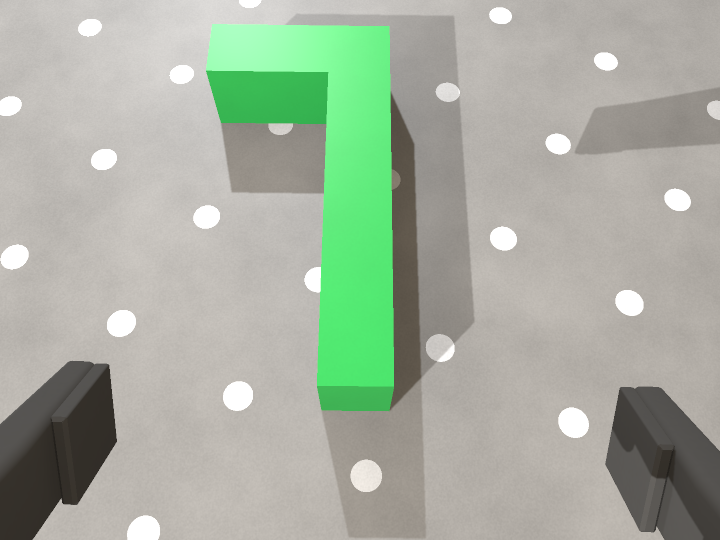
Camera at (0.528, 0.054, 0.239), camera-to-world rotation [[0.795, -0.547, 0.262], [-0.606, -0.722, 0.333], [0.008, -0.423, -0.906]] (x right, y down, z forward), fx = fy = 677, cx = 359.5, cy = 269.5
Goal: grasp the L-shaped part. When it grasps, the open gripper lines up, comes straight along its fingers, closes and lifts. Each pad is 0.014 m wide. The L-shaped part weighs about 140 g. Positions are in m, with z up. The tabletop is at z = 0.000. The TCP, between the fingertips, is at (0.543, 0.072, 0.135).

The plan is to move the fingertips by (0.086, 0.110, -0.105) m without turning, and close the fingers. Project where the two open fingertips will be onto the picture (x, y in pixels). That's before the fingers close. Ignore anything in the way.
(261, 110) and (462, 118)

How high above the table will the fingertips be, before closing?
0.030 m

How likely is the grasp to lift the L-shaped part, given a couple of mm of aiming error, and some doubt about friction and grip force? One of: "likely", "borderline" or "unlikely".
likely
